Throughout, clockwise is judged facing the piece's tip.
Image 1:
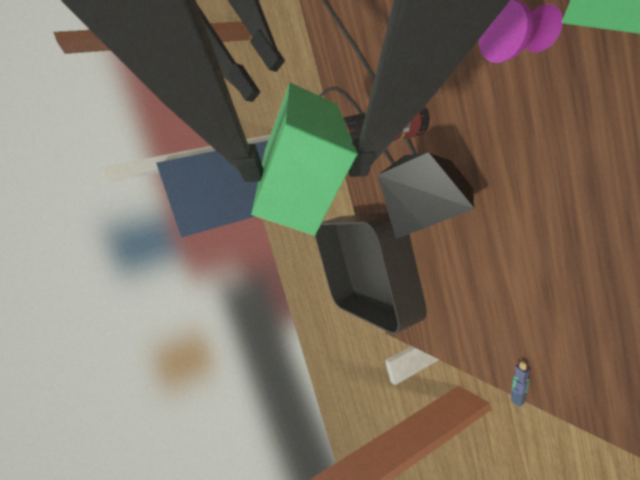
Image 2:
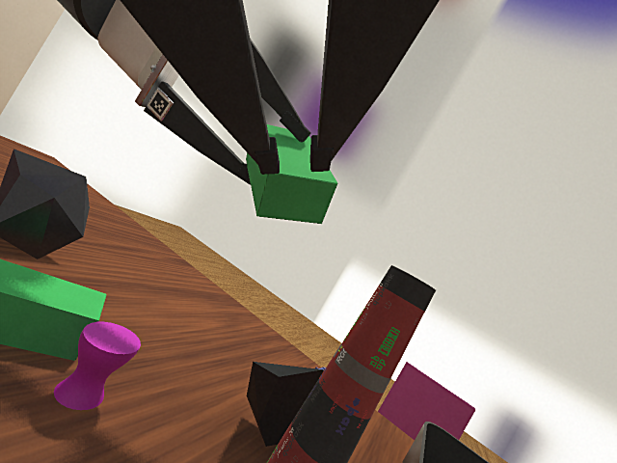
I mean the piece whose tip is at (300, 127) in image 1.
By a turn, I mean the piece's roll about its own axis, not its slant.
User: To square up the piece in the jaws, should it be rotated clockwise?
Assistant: yes
